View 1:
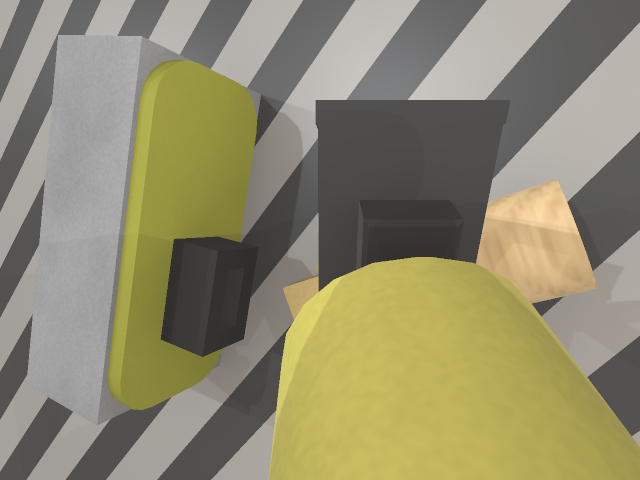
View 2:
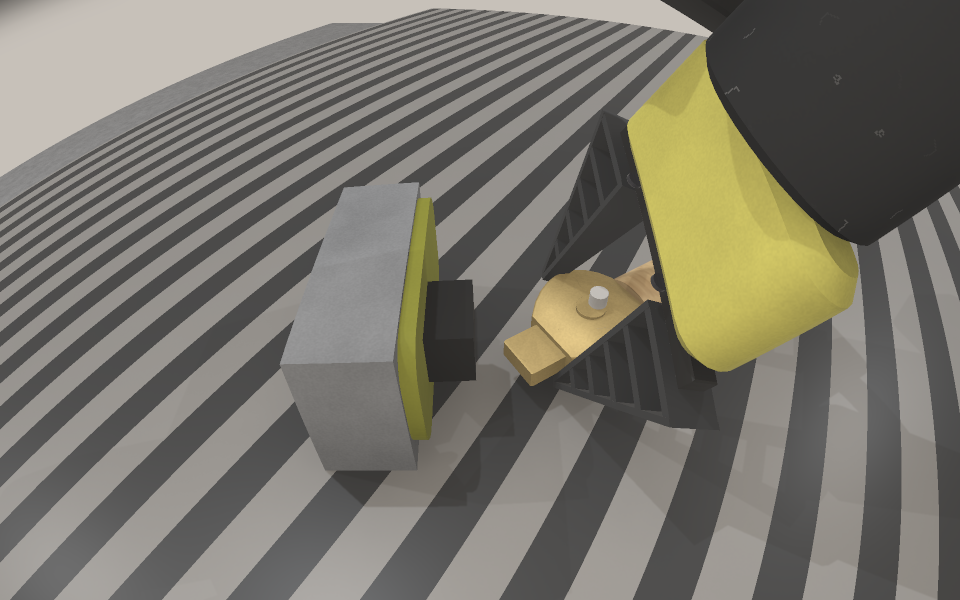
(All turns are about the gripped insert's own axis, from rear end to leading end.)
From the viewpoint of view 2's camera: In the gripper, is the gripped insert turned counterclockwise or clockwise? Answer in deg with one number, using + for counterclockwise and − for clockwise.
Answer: 18.6
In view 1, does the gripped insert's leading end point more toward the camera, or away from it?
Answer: away
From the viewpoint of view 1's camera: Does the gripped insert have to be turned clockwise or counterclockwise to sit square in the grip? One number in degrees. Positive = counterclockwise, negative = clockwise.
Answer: 18.6
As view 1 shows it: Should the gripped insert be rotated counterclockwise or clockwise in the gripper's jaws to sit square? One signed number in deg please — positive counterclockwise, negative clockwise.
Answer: 18.6
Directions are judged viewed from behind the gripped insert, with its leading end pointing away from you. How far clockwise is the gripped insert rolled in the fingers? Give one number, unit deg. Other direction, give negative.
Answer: 18.6
